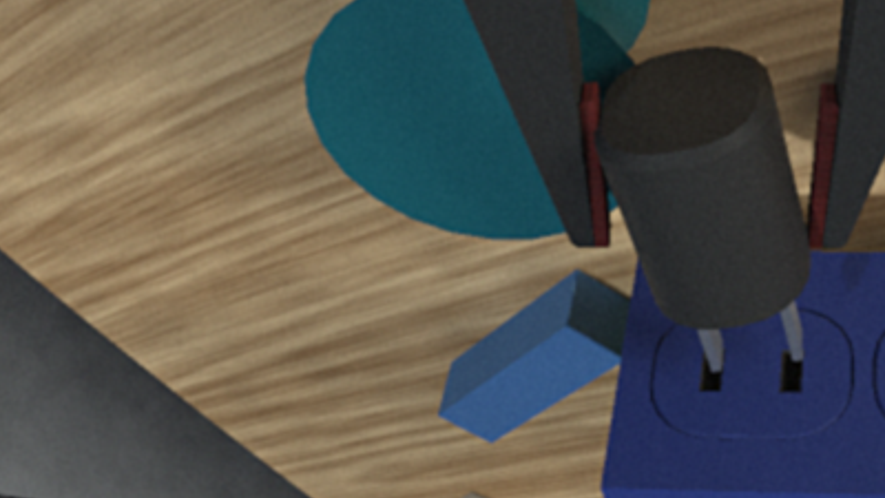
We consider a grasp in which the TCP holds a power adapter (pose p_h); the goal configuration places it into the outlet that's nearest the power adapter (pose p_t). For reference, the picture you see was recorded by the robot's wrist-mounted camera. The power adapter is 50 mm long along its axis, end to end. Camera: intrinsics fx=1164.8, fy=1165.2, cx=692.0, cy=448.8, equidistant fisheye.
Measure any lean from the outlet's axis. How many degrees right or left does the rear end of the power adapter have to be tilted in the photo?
7° right.
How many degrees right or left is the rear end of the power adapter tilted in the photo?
7° left.
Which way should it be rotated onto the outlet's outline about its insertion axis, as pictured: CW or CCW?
CW
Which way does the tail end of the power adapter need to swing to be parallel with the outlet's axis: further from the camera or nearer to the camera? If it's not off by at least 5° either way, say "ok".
ok
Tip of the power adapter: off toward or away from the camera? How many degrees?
Toward, 4°
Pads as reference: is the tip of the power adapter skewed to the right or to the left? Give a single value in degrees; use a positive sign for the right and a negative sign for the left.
13
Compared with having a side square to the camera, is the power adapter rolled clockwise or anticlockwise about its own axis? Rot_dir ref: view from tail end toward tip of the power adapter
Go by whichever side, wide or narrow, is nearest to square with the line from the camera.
clockwise
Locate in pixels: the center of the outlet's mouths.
(751, 370)
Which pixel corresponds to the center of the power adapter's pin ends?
(757, 351)
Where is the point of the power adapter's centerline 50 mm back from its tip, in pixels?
(679, 98)
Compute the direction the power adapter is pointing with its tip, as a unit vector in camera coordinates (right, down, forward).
[0.23, 0.57, 0.79]
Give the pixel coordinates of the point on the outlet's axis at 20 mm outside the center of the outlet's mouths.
(741, 289)
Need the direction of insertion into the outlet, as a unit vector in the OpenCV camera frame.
[0.12, 0.53, 0.84]
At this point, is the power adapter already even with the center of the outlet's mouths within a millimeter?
no
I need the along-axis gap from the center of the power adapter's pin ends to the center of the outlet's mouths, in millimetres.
5 mm
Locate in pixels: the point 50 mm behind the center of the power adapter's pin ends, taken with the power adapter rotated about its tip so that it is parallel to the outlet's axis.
(727, 107)
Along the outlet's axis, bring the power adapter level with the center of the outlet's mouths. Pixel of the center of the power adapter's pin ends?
(759, 370)
